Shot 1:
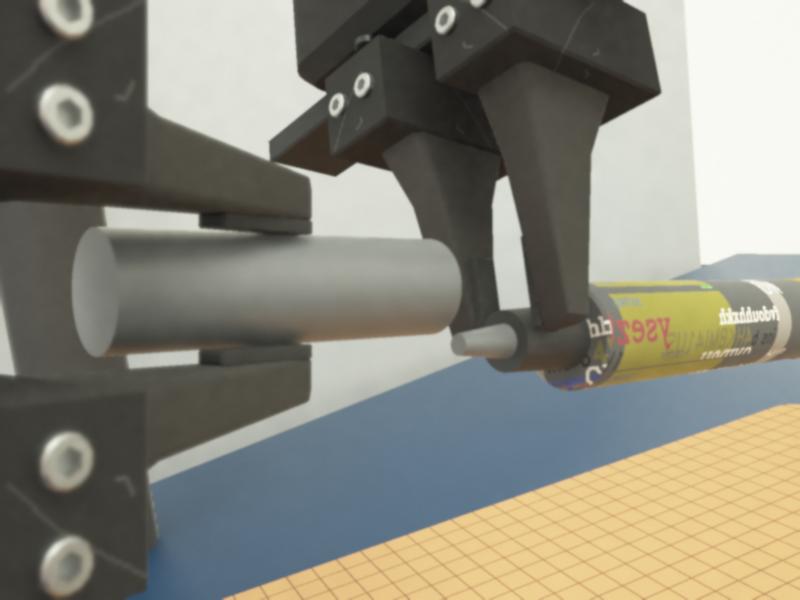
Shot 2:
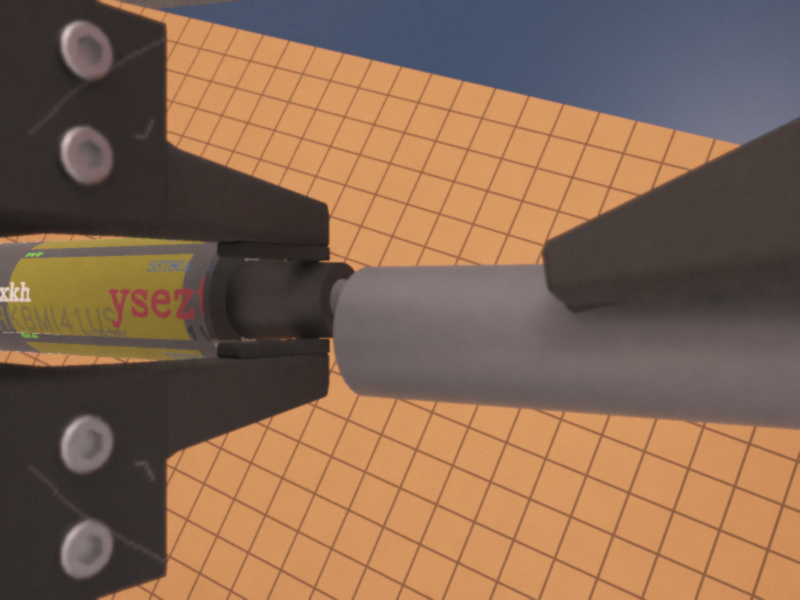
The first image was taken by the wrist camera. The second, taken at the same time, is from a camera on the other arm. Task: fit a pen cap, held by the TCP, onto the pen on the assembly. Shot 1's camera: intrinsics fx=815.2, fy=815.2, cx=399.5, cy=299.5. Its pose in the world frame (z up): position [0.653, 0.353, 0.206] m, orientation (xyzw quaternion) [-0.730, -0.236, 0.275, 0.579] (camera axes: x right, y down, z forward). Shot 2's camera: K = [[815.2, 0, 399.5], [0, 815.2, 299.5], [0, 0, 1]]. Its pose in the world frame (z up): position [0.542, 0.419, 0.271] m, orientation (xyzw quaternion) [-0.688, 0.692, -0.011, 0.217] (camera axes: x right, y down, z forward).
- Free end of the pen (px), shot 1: (458, 344)
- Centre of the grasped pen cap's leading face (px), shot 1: (429, 286)
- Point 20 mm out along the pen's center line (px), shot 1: (355, 353)
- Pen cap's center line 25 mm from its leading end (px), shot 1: (298, 288)
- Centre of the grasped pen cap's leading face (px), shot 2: (367, 331)
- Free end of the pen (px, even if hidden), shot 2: (409, 300)
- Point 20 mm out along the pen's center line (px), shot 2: (558, 302)
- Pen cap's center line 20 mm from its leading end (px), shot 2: (528, 336)
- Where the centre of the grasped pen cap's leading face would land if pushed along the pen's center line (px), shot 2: (366, 331)
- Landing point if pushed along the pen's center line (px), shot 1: (430, 286)
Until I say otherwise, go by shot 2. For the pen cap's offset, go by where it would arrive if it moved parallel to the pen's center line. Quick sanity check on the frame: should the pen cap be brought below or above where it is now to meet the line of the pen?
Above
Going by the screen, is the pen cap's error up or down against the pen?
The error is down on the screen.
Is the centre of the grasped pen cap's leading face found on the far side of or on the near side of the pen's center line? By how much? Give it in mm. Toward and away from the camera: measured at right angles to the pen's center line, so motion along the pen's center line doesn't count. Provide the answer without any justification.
10.3 mm to the near side
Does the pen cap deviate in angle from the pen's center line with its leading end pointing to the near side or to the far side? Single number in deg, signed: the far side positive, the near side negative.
0.0
